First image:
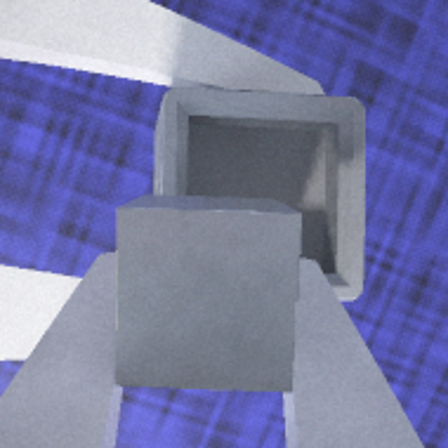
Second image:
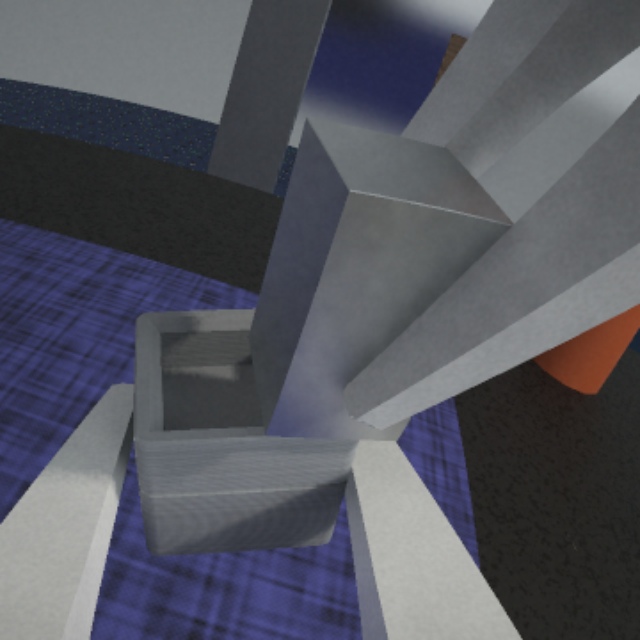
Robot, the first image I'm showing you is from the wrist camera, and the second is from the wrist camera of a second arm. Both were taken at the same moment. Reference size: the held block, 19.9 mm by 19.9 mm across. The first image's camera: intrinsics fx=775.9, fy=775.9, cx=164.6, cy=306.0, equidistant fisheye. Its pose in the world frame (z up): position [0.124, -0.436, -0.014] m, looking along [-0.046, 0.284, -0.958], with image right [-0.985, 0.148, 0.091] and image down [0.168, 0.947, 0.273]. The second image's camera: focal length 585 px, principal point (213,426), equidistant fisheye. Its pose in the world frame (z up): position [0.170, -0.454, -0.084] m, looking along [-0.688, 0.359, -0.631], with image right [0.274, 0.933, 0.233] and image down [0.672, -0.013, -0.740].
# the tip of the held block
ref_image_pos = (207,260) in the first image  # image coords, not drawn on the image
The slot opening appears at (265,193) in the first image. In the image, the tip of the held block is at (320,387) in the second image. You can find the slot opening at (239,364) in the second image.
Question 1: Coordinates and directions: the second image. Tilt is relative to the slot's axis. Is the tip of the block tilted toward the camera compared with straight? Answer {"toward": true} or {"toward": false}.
{"toward": false}
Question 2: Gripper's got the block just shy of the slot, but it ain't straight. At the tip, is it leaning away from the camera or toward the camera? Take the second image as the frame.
Away
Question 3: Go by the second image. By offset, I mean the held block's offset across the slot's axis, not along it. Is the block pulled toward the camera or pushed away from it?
pulled
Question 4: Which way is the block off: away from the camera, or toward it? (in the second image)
toward
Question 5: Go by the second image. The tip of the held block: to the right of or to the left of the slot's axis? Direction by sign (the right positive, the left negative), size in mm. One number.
+13.0
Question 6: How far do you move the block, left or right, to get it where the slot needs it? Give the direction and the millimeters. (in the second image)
13.0 mm left
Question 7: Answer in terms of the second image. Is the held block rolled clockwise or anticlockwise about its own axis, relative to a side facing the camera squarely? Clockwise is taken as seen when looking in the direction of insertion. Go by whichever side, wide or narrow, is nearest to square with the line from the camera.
anticlockwise
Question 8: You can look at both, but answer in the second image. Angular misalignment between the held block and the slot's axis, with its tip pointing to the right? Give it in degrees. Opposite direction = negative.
-8.7
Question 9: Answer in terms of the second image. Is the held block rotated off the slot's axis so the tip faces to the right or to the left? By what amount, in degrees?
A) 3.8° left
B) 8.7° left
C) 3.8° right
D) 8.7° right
B
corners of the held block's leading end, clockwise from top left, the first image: (145,194), (274,198), (268,325), (142,320)
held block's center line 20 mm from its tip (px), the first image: (207,279)
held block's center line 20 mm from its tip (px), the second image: (363,281)
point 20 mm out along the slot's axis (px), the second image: (245,254)
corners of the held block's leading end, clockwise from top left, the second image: (247,338), (363,347), (396,441), (265,436)
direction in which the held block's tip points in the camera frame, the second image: [-0.16, 0.64, 0.75]
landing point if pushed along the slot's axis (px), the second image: (317,400)
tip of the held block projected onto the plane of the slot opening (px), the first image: (206,260)
